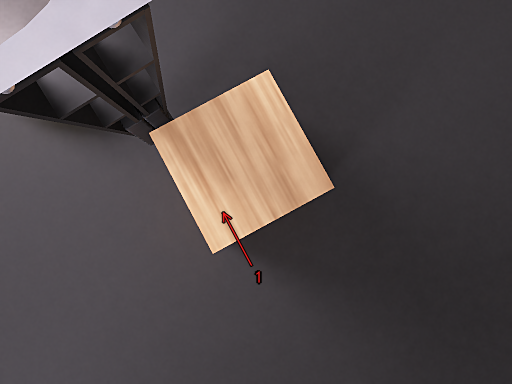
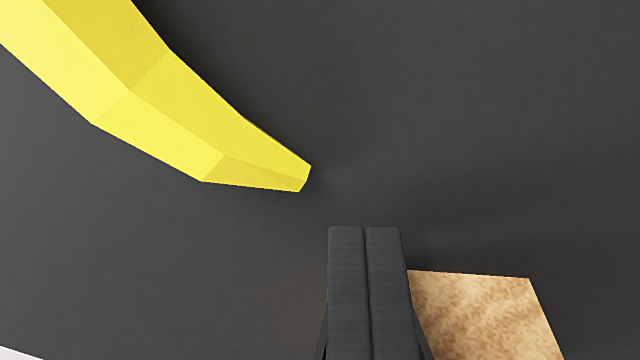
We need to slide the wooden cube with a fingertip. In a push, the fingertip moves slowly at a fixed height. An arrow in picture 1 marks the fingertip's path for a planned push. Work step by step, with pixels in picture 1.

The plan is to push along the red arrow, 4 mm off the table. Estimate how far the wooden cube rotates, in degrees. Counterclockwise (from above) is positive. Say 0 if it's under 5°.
Center of mass: [243, 169]
Path: [251, 265] to [223, 213]
Looking along the push, its line passes 23 mm left of the center of mass.
Pushing on the left turns it clockwise.
Answer: -12
